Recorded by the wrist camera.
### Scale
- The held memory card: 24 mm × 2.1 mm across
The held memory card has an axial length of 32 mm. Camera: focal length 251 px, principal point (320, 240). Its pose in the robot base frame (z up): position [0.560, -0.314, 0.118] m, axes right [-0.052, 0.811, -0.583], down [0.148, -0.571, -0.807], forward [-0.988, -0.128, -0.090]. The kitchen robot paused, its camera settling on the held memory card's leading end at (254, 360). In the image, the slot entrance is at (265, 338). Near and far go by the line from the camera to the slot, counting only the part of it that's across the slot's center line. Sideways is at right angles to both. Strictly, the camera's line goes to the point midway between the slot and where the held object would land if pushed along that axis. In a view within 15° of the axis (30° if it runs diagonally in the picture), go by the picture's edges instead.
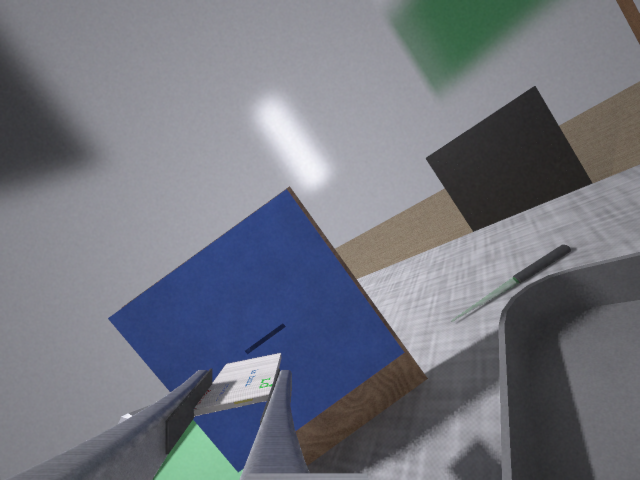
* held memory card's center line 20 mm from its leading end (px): (242, 384)
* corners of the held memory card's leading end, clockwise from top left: (226, 363), (280, 352), (281, 357), (227, 368)
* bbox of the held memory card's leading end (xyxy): [226, 352, 281, 368]
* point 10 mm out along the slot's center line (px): (261, 348)
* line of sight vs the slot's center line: 26.8 degrees
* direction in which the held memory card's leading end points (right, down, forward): [-0.05, 0.04, 1.00]
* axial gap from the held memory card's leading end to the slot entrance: 18 mm
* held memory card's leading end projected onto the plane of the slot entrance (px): (261, 340)
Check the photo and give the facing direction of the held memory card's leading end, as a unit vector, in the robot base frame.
[-0.98, -0.19, -0.10]
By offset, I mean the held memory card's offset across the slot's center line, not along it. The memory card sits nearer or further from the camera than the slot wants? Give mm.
Further, 2 mm.
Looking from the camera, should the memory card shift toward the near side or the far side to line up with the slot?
Near side
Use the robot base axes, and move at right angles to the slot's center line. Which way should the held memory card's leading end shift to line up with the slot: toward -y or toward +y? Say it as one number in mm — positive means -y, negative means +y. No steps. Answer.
-2
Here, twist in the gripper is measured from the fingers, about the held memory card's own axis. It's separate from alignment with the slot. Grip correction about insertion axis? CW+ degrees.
+10.3°
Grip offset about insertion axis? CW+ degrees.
-10.3°
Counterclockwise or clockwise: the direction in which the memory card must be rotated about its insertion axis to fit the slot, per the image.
counterclockwise
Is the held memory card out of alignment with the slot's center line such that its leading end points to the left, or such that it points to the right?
right
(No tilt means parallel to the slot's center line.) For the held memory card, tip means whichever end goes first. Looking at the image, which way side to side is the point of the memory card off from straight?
Right
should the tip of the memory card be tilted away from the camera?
no
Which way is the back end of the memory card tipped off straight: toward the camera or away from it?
The back end is tipped toward the camera.
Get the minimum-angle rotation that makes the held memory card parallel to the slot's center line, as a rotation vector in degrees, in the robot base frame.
[-1, 6, -4]
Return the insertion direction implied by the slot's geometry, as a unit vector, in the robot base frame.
[-0.99, -0.13, 0.00]
